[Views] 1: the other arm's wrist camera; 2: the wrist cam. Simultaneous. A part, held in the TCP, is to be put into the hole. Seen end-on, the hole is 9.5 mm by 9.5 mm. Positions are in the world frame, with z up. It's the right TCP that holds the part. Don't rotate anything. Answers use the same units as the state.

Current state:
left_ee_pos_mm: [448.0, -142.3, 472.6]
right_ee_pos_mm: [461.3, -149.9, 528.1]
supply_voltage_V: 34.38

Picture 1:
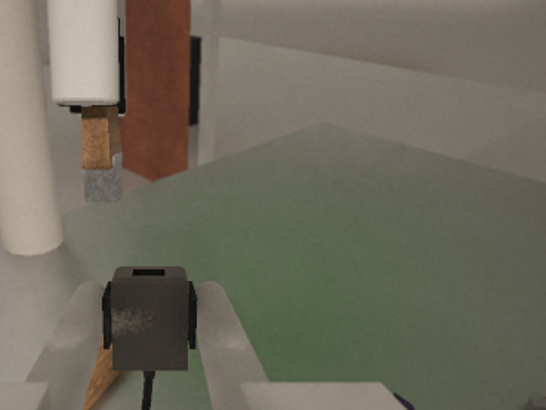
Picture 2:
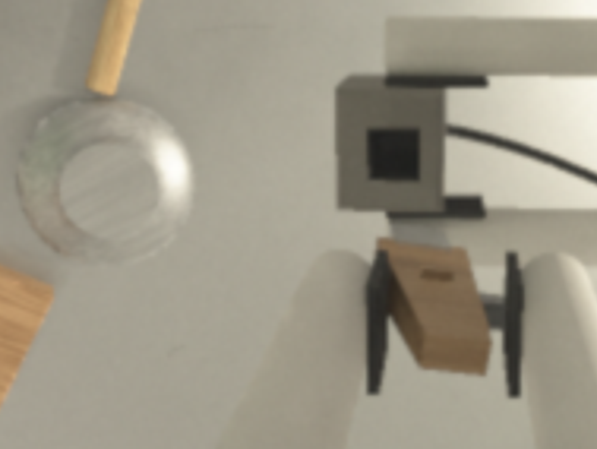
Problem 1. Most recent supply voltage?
34.38 V
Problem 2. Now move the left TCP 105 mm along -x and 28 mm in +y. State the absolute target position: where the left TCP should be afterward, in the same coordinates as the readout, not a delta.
[343.0, -114.3, 472.6]
